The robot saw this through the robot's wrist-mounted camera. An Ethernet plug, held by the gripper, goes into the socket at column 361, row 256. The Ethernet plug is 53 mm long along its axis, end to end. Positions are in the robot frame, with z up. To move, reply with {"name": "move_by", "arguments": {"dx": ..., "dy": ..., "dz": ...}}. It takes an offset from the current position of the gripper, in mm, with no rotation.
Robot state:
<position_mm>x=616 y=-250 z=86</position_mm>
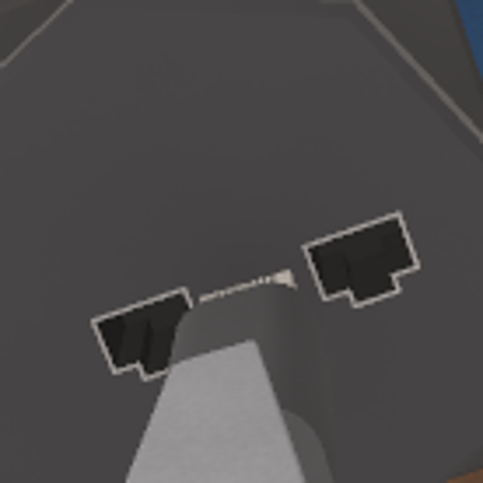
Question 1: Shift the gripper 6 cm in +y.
{"name": "move_by", "arguments": {"dx": 0, "dy": 60, "dz": 0}}
